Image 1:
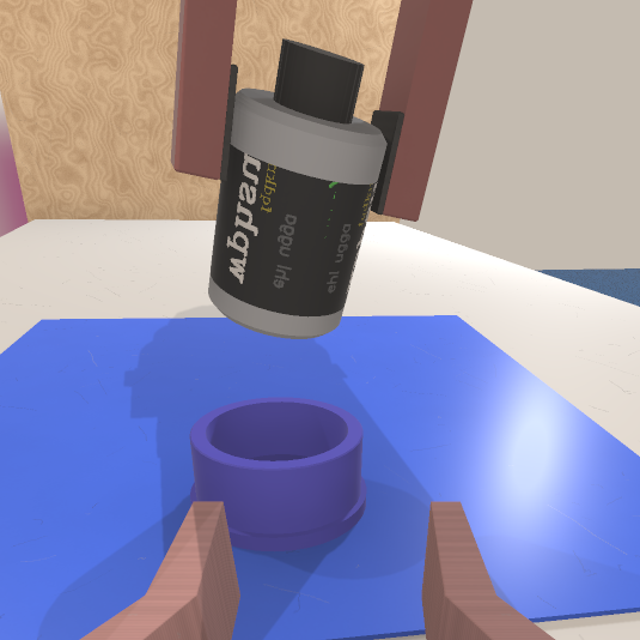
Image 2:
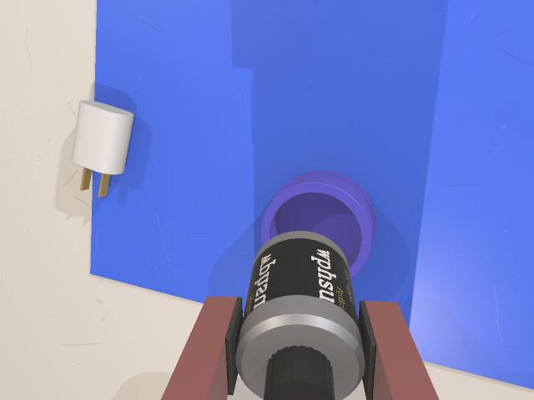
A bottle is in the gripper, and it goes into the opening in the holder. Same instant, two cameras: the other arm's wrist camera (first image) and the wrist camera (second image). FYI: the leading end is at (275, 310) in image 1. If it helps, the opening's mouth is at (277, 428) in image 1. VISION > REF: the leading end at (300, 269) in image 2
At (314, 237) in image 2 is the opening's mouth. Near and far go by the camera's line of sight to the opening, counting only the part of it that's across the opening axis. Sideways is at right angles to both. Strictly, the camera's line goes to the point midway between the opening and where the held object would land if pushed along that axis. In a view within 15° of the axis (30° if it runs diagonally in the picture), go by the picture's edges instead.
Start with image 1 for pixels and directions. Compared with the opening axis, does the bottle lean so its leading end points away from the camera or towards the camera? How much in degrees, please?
Away, 10.6°
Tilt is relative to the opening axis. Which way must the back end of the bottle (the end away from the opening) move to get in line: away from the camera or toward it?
Away from the camera
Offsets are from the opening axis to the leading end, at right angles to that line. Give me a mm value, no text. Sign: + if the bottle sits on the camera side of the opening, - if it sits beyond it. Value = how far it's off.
2
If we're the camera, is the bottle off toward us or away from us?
toward us
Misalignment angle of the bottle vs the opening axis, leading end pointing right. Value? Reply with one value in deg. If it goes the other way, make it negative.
-11.8
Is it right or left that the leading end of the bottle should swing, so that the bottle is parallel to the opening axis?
Right
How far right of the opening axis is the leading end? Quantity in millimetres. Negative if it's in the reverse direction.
0
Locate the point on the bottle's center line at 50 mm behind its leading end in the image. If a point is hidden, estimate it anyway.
(311, 118)
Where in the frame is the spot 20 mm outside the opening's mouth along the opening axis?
(275, 369)
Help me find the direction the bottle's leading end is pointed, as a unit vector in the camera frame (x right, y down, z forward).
[-0.26, 0.77, 0.58]
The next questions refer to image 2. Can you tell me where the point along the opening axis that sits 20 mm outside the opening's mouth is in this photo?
(307, 250)
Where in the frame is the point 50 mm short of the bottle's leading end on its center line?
(299, 365)
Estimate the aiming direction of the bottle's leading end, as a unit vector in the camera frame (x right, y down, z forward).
[0.08, -0.42, 0.90]
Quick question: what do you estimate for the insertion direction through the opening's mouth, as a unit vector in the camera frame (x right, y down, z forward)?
[0.26, -0.21, 0.94]
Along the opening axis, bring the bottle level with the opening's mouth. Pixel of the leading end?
(314, 241)
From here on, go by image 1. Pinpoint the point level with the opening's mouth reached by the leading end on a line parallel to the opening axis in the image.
(278, 430)
